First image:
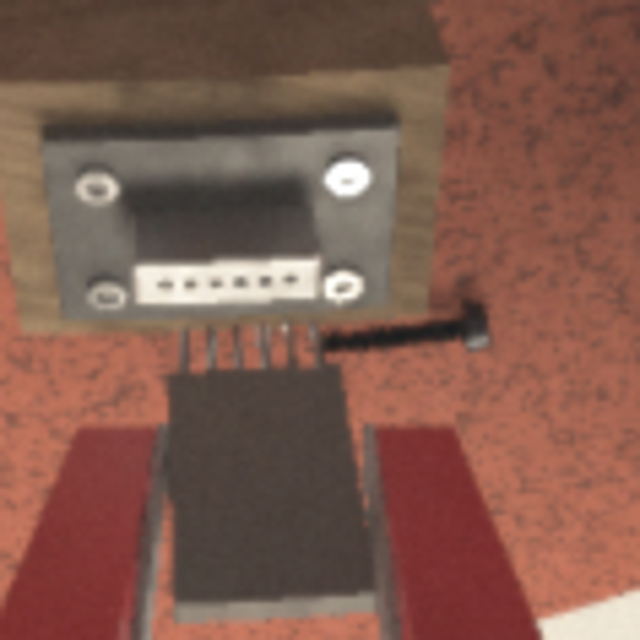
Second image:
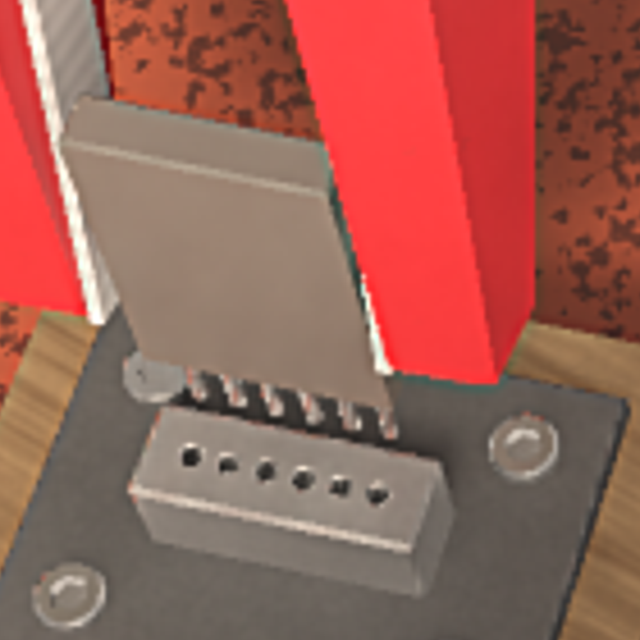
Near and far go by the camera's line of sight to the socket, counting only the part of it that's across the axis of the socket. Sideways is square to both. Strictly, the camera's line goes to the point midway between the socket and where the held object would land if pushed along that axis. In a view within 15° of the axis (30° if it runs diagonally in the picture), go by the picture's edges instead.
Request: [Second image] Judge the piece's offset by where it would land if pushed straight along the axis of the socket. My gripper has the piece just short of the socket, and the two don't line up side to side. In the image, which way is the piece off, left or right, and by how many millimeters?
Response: Right, 2 mm

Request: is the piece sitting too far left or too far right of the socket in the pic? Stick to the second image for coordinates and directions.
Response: too far right

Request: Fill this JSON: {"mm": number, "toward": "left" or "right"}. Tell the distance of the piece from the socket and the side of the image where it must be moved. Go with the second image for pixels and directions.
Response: {"mm": 2, "toward": "left"}
